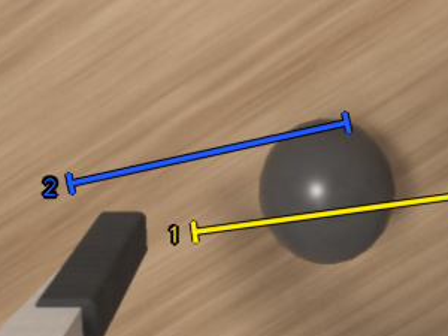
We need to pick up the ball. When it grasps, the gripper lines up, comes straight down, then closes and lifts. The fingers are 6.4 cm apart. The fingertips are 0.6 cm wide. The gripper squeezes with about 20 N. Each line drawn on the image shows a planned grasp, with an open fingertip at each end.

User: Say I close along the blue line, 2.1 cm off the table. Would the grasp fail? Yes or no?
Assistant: Yes
